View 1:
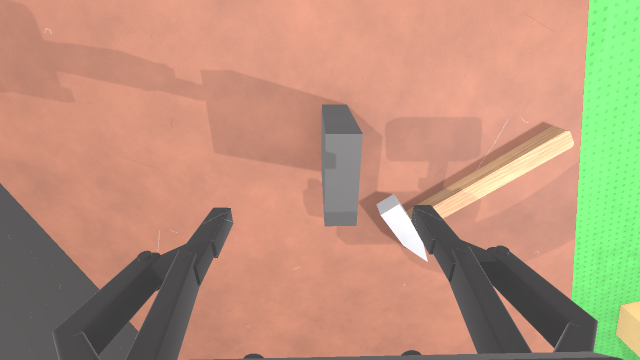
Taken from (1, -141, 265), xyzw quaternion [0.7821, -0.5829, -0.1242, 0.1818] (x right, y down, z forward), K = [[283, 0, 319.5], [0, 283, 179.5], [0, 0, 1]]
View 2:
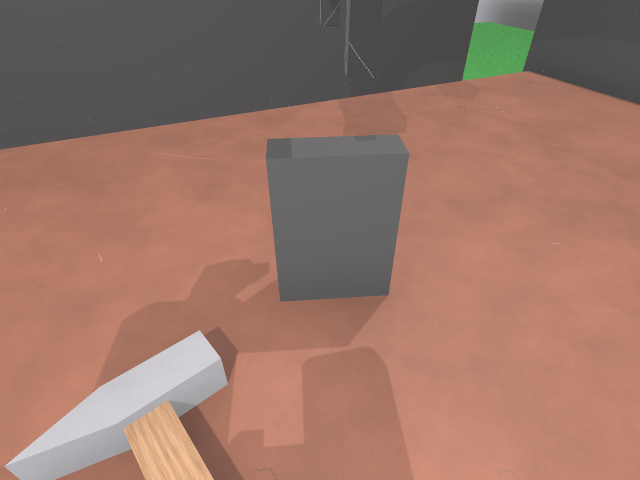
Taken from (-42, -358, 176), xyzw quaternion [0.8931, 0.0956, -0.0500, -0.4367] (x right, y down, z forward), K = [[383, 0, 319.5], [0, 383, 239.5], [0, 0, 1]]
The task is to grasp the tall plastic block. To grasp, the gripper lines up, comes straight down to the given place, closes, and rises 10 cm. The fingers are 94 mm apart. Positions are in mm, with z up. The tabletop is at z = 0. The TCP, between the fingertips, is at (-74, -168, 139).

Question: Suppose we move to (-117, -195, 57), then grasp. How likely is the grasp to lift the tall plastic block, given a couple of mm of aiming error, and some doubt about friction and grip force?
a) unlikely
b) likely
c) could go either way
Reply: a
